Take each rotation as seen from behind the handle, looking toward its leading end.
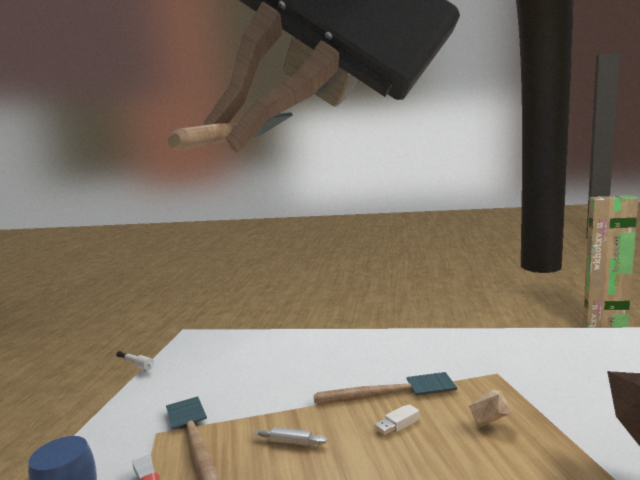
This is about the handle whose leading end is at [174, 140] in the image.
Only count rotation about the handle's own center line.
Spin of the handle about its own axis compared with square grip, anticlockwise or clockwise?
anticlockwise

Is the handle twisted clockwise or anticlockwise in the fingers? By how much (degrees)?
29° anticlockwise
